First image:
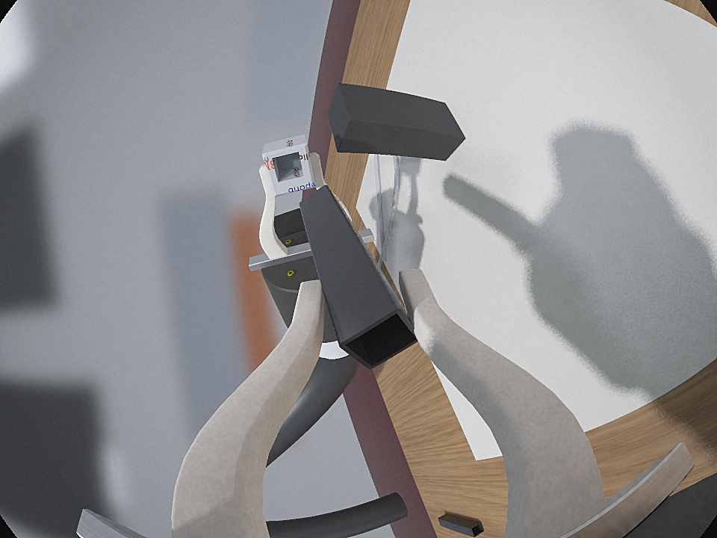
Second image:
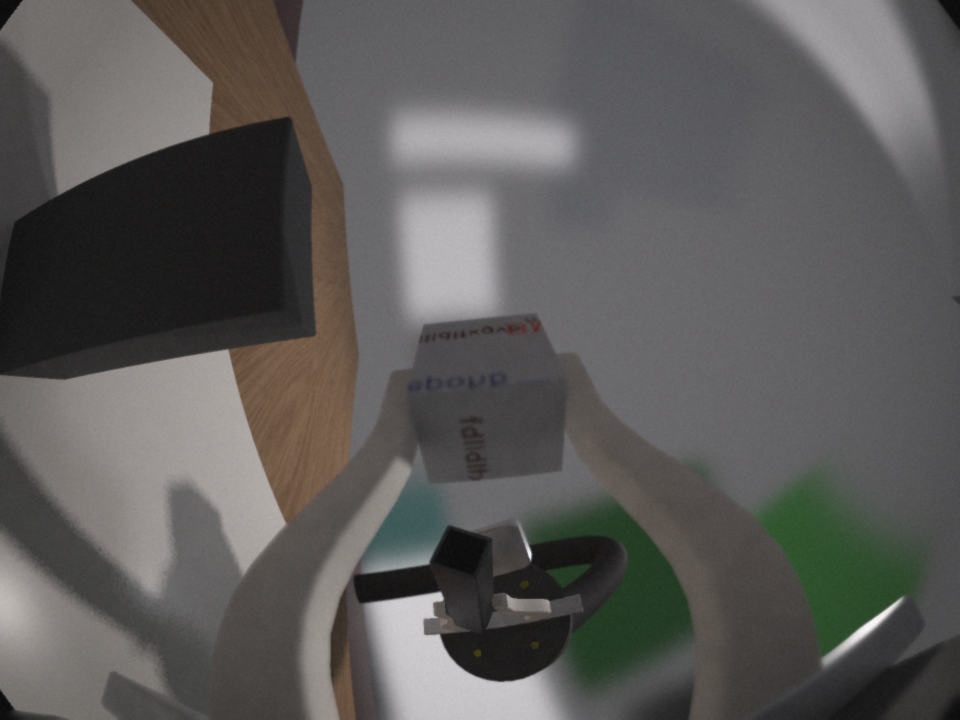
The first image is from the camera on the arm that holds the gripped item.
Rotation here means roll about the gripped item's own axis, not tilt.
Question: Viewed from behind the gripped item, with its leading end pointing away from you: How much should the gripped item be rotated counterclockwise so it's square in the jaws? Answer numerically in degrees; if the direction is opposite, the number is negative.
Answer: -24
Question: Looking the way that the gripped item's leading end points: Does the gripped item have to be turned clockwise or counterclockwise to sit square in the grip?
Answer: clockwise
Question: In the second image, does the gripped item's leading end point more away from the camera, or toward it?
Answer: toward
